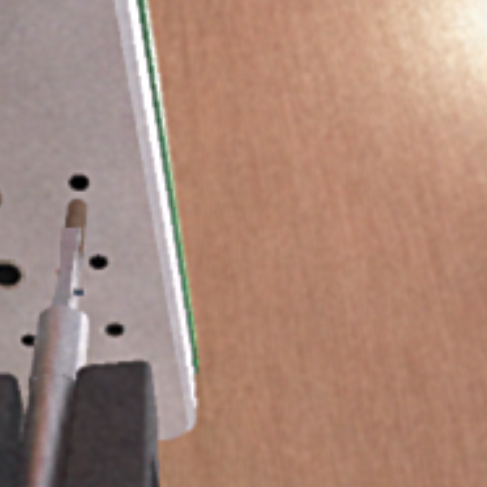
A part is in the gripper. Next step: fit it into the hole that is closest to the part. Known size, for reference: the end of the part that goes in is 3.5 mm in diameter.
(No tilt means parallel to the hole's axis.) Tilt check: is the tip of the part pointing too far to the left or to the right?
right
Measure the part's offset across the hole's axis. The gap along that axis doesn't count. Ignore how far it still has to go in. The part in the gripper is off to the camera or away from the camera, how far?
To the camera, 1.5 mm.
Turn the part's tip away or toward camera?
away
